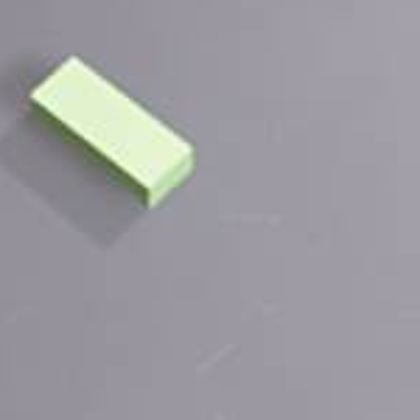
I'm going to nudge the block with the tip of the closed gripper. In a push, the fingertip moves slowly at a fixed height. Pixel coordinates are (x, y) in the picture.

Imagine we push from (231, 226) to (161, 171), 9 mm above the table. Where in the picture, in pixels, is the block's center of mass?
(111, 132)

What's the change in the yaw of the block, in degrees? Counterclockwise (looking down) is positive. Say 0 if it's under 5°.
0
